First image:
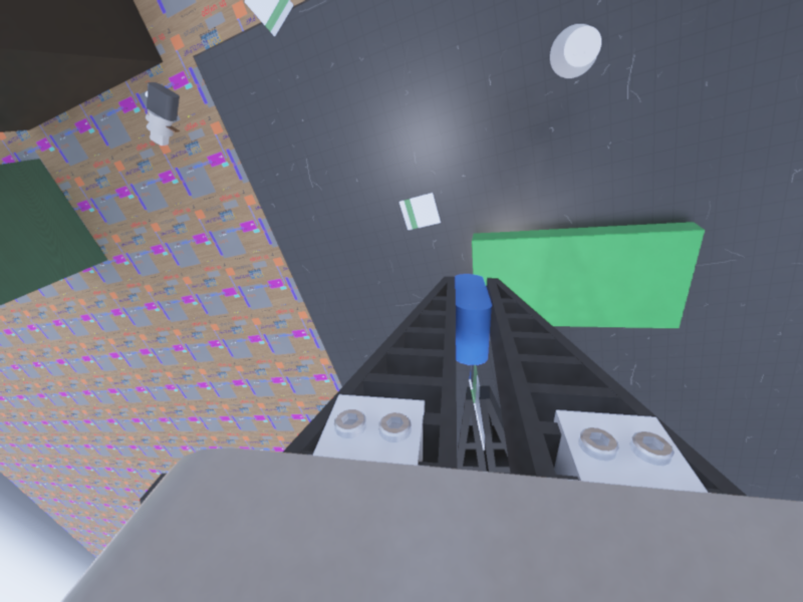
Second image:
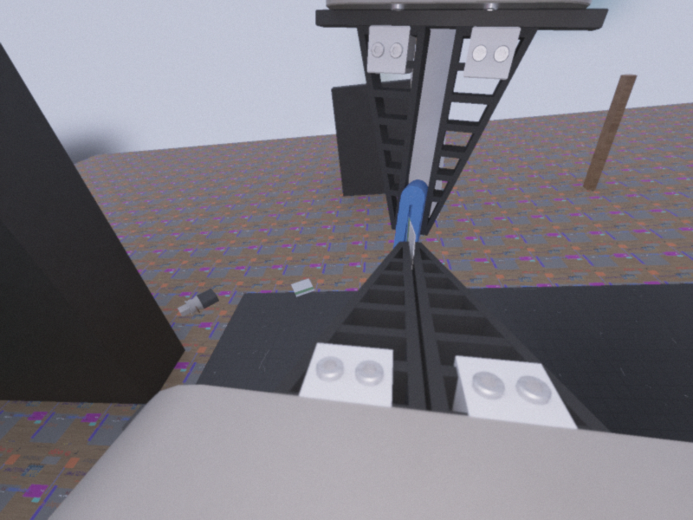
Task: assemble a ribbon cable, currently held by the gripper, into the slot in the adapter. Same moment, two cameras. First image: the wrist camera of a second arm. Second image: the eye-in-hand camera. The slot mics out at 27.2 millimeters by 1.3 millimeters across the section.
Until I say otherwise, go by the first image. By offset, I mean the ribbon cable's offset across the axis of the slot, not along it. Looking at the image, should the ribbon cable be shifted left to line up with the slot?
Yes
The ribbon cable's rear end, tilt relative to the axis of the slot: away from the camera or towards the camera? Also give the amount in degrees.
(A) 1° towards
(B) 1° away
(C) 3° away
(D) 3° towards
D
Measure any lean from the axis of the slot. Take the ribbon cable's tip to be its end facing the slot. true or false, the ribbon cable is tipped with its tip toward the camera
false
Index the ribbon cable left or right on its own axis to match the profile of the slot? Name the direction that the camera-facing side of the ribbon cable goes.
Right
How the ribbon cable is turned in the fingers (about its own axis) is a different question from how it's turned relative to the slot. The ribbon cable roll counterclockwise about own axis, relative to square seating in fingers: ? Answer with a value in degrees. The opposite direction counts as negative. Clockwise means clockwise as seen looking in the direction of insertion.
0
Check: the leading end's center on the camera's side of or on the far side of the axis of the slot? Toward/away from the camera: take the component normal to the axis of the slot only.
Far side
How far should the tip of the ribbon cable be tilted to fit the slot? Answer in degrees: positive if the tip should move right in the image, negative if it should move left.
+13°
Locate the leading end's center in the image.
(471, 364)
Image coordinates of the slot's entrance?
(467, 337)
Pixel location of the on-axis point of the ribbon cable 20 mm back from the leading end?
(479, 408)
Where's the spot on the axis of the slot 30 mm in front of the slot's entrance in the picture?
(464, 402)
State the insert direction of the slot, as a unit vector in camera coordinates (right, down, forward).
[-0.01, -0.95, -0.31]
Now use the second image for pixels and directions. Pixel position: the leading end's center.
(406, 242)
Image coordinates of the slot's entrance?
(406, 230)
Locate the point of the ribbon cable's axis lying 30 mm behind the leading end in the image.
(412, 265)
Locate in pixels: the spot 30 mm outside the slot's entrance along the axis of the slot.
(396, 251)
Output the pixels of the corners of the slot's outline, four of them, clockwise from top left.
(409, 204), (412, 205), (404, 253), (401, 253)
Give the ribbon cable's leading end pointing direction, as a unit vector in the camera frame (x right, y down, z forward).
[0.10, -0.37, 0.92]
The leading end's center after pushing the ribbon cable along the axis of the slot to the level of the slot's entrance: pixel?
(410, 233)
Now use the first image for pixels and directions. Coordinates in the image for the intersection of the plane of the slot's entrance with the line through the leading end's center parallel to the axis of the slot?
(473, 335)
